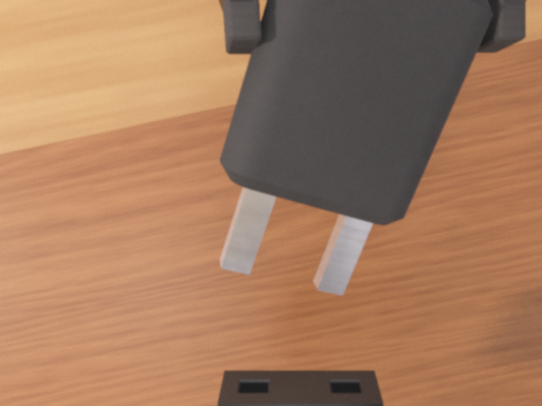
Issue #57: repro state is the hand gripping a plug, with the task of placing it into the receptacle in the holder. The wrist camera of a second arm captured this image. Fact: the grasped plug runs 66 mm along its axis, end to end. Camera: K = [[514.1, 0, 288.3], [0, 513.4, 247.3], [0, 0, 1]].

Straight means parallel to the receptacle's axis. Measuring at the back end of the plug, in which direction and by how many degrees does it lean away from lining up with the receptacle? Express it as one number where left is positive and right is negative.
-19°
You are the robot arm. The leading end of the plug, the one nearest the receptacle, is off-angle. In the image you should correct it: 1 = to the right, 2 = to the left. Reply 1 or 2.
1
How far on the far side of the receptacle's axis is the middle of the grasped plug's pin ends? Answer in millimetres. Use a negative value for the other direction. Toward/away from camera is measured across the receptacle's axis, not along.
-0.1
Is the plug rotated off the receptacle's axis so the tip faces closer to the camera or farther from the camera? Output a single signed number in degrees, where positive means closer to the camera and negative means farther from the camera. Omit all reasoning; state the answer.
0
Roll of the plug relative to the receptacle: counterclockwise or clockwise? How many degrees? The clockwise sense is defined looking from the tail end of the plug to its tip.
Counterclockwise, 12 deg
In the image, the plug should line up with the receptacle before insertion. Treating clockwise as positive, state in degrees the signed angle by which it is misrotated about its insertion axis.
-12°
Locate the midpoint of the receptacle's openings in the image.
x=299, y=386
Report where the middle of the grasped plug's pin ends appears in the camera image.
x=281, y=279
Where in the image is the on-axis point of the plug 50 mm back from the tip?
x=366, y=49
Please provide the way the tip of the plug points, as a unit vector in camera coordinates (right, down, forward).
[-0.32, 0.89, 0.33]
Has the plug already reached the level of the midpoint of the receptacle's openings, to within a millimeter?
No
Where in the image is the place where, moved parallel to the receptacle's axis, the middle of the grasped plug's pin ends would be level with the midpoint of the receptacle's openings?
x=282, y=386
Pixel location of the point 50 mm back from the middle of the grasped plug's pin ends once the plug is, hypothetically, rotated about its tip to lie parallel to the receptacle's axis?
x=280, y=34
